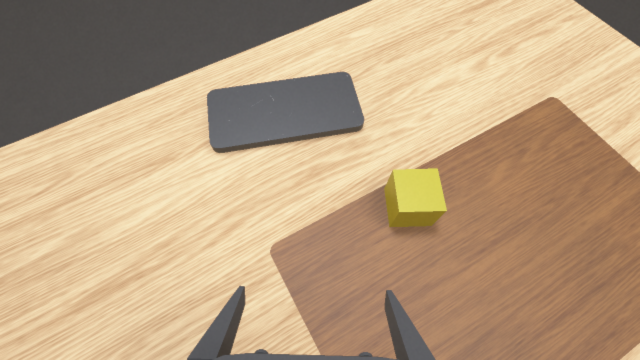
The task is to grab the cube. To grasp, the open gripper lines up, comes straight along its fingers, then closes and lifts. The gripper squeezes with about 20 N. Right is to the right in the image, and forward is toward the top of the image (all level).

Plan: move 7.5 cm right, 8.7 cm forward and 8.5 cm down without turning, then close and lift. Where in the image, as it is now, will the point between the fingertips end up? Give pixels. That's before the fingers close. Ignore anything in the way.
[405, 200]

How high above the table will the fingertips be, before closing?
2.4 cm

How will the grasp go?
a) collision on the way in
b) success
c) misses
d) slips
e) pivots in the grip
b
